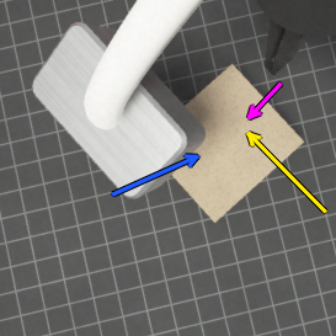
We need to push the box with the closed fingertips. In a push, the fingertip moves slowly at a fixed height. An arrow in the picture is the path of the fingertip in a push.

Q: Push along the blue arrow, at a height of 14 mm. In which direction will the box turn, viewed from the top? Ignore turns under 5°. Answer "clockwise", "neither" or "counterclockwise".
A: neither

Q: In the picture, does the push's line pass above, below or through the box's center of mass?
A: Through it

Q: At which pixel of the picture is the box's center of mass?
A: [223, 145]
